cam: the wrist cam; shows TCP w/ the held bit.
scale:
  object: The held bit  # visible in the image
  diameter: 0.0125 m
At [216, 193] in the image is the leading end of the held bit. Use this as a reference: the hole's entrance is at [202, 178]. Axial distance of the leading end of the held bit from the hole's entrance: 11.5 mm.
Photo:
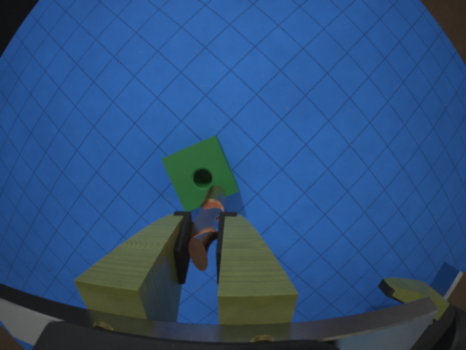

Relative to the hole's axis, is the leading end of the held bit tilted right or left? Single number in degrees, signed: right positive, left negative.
0.2
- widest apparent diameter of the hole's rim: 19 px
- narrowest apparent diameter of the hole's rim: 19 px
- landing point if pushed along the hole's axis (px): [217, 190]
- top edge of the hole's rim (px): [202, 169]
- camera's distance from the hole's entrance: 18.1 cm
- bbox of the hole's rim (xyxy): [192, 169, 211, 188]
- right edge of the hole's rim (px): [211, 178]
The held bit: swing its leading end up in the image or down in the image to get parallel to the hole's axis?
up
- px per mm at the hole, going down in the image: 1.4
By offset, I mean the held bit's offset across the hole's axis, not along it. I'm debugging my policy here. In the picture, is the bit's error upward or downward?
Downward
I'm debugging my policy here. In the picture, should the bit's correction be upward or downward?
Upward
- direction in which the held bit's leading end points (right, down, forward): [0.03, -0.13, 0.99]
